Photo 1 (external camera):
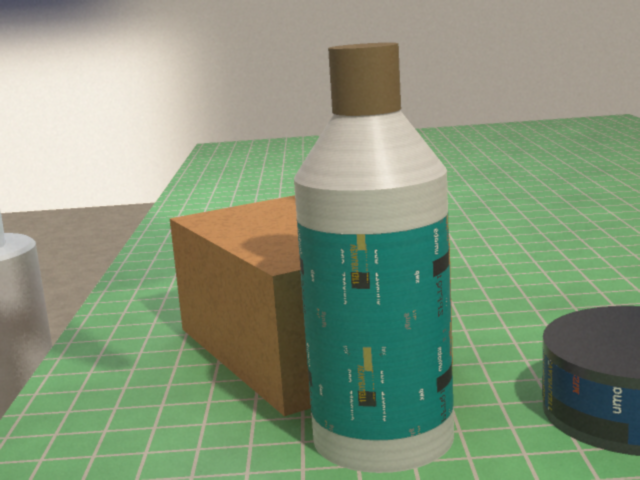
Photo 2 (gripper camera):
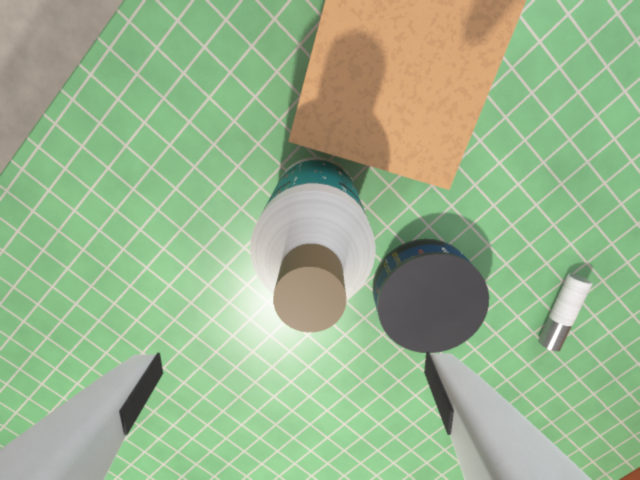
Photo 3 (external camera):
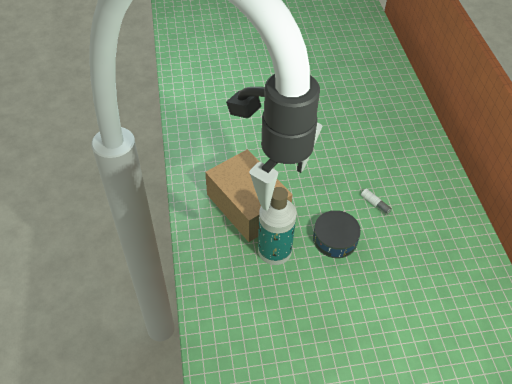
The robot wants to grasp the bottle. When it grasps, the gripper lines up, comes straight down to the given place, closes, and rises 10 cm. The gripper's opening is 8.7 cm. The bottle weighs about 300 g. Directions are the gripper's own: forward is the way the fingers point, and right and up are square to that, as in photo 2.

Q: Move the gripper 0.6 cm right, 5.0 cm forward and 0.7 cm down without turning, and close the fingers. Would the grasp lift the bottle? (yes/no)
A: no

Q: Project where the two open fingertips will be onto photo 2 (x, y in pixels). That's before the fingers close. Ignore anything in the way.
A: [218, 308] and [409, 307]

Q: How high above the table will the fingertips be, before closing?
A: 14.7 cm

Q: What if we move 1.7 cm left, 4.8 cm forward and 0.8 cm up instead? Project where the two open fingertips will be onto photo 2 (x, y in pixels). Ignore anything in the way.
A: [161, 279] and [360, 278]

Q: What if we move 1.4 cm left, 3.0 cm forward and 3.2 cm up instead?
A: [144, 241] and [374, 240]

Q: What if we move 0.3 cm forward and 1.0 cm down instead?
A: [169, 381] and [420, 380]

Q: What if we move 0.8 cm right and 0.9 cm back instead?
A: [176, 380] and [456, 379]
